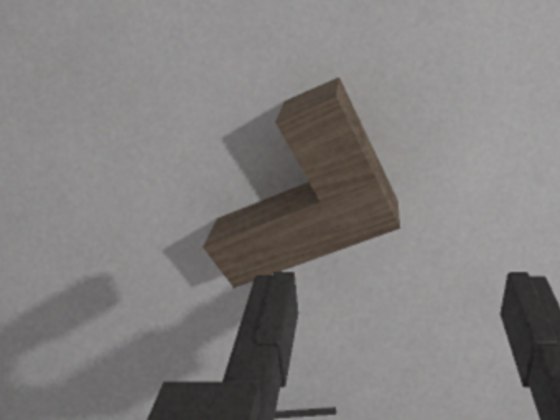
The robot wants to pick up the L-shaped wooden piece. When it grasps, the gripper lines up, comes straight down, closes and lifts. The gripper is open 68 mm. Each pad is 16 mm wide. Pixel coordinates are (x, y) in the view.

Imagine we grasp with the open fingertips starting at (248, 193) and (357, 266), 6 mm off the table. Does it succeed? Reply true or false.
true
